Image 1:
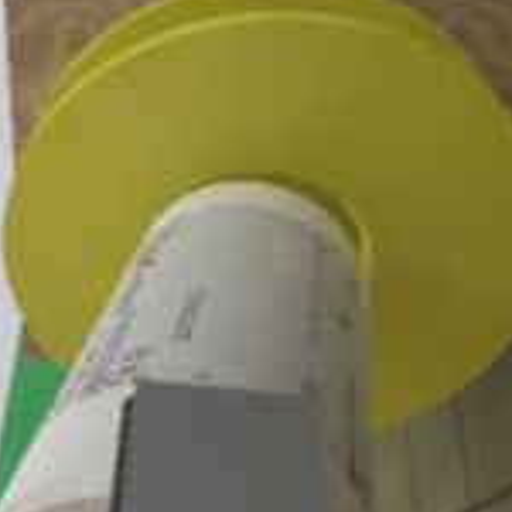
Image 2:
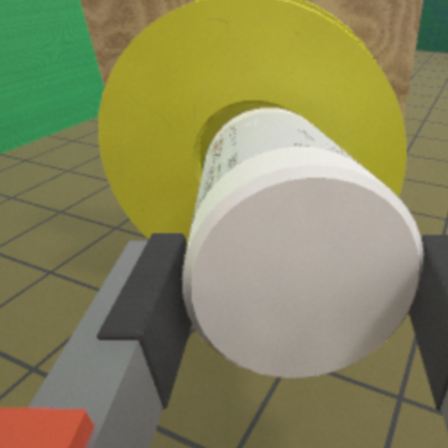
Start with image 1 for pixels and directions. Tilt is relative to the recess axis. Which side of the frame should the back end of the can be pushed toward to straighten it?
Right

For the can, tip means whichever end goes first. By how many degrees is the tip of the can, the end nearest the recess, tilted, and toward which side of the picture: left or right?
8.5° to the right

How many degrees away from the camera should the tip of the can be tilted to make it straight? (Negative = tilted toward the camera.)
-11.5°

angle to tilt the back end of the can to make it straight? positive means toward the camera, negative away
-11.5°

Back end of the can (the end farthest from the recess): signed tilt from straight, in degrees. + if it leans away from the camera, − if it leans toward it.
-11.5°

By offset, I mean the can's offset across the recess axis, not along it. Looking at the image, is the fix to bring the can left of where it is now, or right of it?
The fix is to bring it right.

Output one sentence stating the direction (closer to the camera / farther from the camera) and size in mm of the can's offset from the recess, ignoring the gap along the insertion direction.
The can is 7 mm closer to the camera.

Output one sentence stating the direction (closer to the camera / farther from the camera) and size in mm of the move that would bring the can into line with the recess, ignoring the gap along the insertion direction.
Move it 7 mm farther from the camera.
